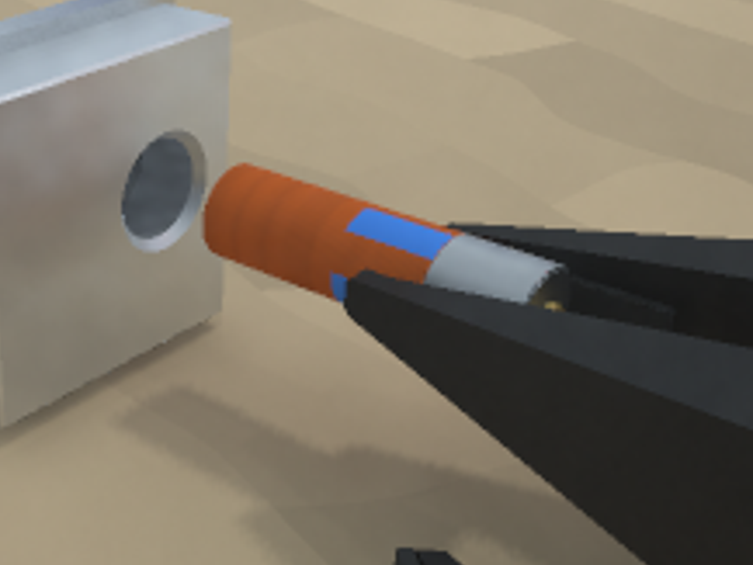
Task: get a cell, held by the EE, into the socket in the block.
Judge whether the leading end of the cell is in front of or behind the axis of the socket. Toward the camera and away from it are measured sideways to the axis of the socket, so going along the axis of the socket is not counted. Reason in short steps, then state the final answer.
Tip at (232, 209), socket at (165, 191)
Gap along the axis ≈ 11.8 mm
Pushed straight in, it lands at (173, 188)
Its miss has a component of 5.9 px away from the viewer
Scale that way ≈ 3.98 px/mm
Offset = 5.9 / 3.98 = 1.5 mm
Answer: behind
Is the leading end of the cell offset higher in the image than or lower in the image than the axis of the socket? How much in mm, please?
higher, 0.9 mm
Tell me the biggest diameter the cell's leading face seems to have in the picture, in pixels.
96 px
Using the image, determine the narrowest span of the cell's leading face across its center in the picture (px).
55 px
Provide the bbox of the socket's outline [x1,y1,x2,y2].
[129, 140, 200, 242]
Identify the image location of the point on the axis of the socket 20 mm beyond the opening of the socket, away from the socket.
(268, 228)
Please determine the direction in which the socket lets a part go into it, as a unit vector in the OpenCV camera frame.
[-0.68, -0.34, 0.65]
